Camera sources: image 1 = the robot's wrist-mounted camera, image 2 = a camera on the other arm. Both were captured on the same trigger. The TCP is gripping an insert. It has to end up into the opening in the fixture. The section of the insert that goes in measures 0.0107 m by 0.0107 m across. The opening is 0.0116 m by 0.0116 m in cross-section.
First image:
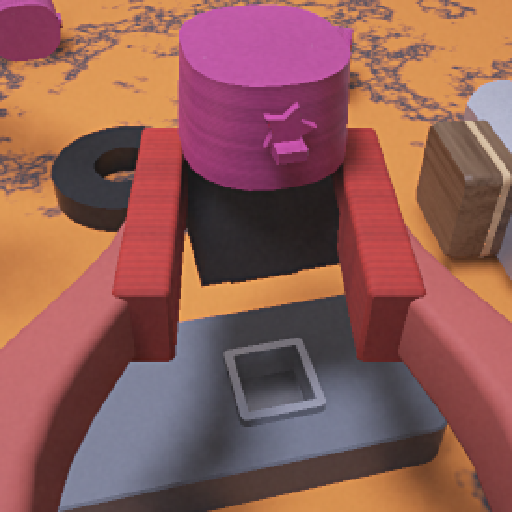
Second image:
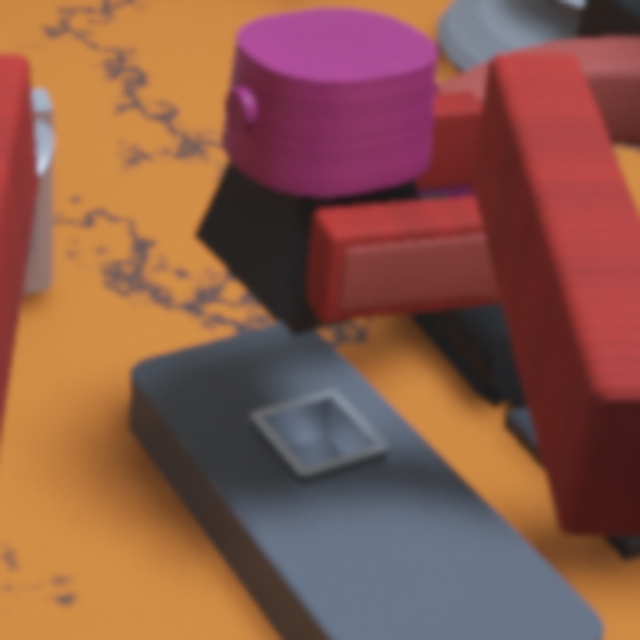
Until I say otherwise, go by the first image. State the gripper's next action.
Shift the insert 3.8 mm right and 4.8 mm to the near side. Then guide it straight in.
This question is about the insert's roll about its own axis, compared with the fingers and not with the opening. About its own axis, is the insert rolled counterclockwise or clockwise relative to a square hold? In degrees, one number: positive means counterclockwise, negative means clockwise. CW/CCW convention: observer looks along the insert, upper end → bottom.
12
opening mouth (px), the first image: (273, 376)
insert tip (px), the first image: (255, 255)
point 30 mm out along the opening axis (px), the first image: (281, 249)
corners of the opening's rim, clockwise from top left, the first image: (233, 355), (295, 344), (316, 398), (248, 411)
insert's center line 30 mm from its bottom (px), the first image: (260, 88)
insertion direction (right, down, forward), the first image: [0.00, 0.80, 0.60]
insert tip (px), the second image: (308, 305)
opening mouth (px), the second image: (318, 430)
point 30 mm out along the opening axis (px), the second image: (340, 247)
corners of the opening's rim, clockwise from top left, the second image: (262, 416), (331, 396), (376, 444), (305, 467)
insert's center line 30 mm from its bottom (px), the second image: (331, 94)
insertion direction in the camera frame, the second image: [-0.06, 0.88, 0.47]
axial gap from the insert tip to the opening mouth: 23.8 mm
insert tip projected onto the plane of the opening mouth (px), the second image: (292, 450)
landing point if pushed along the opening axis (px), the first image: (252, 352)
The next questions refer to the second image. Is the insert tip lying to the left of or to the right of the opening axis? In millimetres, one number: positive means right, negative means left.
-3.3
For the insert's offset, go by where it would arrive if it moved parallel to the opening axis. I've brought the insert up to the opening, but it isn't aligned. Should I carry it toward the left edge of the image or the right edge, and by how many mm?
The right edge, 3.3 mm
